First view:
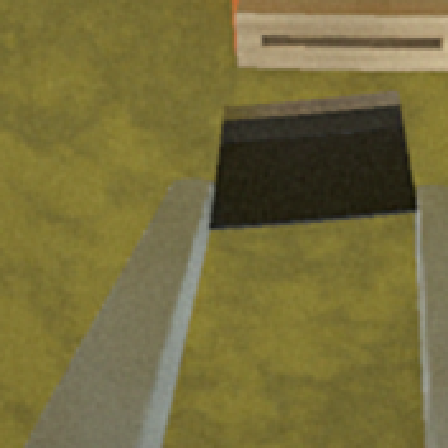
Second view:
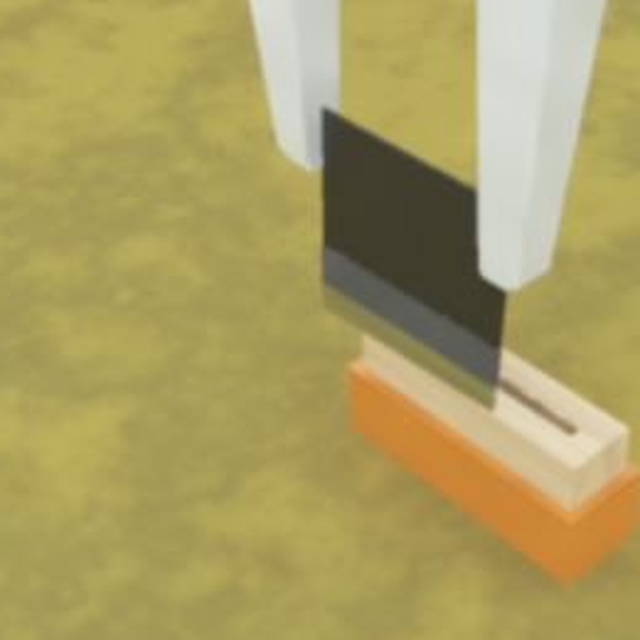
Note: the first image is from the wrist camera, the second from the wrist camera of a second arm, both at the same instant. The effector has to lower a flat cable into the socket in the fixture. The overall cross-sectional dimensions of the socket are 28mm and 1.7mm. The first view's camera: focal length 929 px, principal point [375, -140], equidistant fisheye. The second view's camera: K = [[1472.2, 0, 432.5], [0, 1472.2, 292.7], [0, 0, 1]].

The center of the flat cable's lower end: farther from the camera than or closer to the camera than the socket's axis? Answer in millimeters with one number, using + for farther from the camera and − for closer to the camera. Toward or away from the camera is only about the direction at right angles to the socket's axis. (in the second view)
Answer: -1.4
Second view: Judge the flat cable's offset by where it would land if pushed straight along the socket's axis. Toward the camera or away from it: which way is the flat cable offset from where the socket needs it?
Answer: Toward
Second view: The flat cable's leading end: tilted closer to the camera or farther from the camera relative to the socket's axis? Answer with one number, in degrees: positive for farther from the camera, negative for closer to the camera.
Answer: 3
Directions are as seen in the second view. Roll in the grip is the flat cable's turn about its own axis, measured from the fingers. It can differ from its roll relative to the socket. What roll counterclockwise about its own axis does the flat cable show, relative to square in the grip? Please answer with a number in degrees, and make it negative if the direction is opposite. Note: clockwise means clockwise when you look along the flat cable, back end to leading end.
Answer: 6
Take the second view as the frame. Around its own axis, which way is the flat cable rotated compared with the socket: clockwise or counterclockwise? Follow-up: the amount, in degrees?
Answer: 6° counterclockwise
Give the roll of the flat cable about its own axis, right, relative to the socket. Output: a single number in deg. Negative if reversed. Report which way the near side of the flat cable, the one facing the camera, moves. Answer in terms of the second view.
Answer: 6
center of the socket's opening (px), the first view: [351, 43]
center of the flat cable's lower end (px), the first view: [311, 101]
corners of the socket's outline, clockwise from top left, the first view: [261, 36], [442, 39], [441, 49], [262, 45]
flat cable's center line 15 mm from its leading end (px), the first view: [312, 157]
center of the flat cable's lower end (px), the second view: [406, 355]
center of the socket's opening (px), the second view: [490, 375]
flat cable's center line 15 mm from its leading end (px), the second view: [410, 260]
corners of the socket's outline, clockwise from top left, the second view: [406, 326], [416, 320], [580, 428], [570, 435]
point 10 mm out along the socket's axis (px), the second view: [491, 312]
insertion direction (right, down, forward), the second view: [0.01, 0.78, 0.62]
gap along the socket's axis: 4.4 mm
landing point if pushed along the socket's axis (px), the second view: [406, 382]
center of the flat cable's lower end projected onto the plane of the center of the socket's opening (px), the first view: [312, 87]
